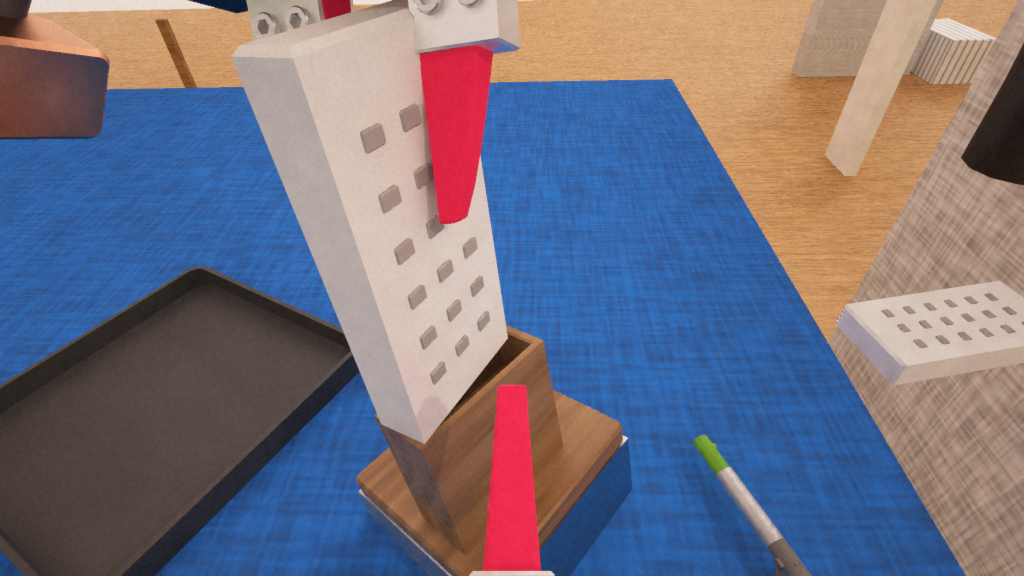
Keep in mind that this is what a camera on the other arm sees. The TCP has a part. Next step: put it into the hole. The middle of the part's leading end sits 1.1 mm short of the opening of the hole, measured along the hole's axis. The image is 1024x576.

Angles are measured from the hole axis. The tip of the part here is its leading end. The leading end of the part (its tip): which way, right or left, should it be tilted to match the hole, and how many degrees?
Right, 3°

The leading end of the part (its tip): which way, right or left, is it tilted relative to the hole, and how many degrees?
Left, 3°

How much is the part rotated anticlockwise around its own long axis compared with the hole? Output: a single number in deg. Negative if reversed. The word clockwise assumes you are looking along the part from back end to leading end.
12

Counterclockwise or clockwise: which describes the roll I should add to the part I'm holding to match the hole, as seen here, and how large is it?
Clockwise, 12°.

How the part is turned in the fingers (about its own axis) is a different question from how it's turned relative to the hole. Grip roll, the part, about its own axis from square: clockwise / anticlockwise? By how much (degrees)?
Clockwise, 13°

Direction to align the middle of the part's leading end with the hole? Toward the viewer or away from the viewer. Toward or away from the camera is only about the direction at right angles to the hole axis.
Away

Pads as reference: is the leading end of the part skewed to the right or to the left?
Left

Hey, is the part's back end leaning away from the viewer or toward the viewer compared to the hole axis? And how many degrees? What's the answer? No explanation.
Toward, 5°

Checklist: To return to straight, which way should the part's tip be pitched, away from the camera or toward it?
The tip should be pitched 5° toward the camera.

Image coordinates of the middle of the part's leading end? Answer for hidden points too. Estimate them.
[450, 381]

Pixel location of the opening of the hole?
[462, 376]

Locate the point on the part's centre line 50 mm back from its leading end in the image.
[411, 232]

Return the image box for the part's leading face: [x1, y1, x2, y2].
[390, 333, 502, 441]

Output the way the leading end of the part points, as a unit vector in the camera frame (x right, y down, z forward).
[0.11, 0.79, 0.60]

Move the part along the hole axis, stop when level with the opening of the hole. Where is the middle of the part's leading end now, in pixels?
[451, 383]

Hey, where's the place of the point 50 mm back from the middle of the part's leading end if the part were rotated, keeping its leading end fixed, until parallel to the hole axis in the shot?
[398, 227]
